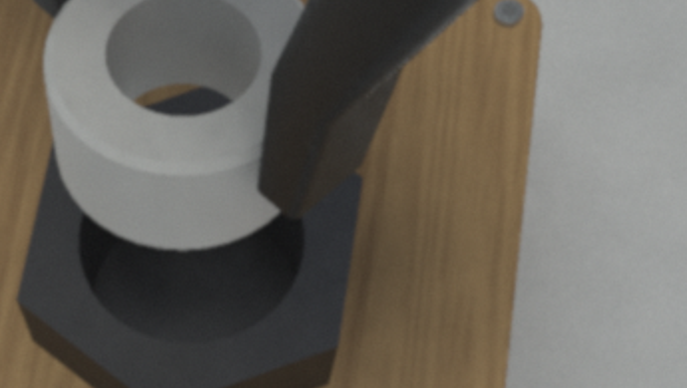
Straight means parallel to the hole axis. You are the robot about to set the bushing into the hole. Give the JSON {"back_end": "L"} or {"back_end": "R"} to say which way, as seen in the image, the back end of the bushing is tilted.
{"back_end": "R"}

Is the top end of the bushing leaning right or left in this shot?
Right.

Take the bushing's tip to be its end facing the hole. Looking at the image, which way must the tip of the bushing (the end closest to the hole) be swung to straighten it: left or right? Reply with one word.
right

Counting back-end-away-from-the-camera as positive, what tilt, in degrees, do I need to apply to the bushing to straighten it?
-5 degrees

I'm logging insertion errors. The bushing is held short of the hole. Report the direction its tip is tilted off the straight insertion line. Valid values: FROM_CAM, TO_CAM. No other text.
TO_CAM

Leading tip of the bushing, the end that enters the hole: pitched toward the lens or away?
Toward the lens
